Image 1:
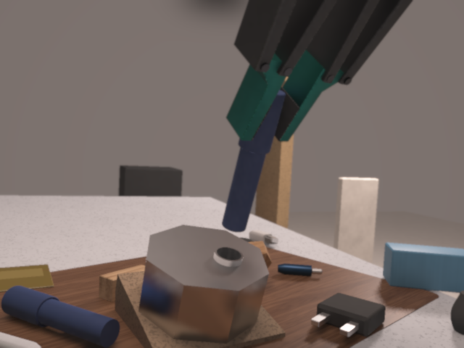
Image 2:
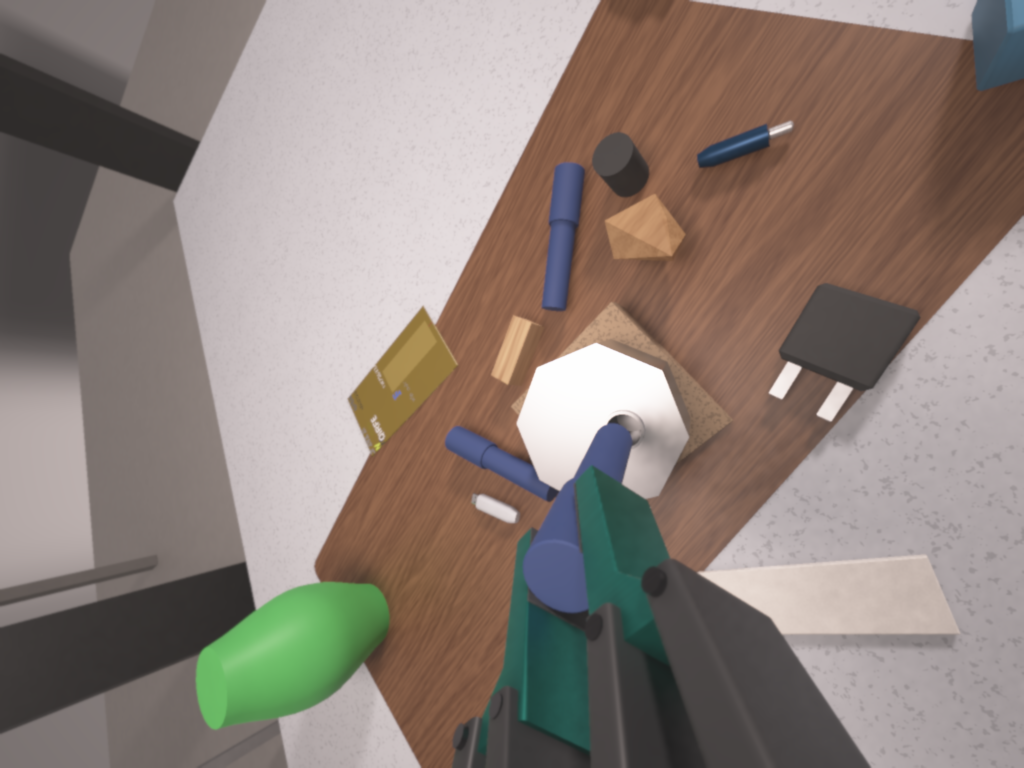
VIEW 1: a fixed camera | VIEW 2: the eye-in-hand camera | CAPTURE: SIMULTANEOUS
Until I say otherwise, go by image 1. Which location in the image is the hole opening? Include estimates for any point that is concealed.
[229, 253]
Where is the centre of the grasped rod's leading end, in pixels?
[233, 225]
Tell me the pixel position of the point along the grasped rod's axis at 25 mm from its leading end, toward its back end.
[242, 192]
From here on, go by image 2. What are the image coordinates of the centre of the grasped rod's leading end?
[613, 441]
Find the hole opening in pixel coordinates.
[623, 431]
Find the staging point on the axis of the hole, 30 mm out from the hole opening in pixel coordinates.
[611, 449]
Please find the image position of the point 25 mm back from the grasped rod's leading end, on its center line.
[604, 463]
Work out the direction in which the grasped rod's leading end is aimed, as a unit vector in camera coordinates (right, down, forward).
[0.35, -0.24, 0.90]
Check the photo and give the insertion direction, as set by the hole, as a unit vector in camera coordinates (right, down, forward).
[0.40, -0.16, 0.90]
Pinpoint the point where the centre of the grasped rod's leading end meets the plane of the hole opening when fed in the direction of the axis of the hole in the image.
[620, 429]
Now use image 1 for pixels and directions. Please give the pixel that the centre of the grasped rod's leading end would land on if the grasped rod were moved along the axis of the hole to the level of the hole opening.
[227, 252]
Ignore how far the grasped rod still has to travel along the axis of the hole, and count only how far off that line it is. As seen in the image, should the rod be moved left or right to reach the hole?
Right
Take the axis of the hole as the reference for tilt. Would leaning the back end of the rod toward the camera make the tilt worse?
Yes
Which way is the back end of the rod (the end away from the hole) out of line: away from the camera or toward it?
Toward it
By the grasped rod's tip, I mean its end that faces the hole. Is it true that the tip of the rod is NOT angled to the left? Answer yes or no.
no
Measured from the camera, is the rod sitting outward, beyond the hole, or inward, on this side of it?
Outward
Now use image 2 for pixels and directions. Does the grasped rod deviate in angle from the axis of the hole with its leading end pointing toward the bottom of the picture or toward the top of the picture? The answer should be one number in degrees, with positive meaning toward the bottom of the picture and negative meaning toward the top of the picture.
-4
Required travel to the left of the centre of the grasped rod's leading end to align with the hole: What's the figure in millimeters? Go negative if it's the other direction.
-1.0
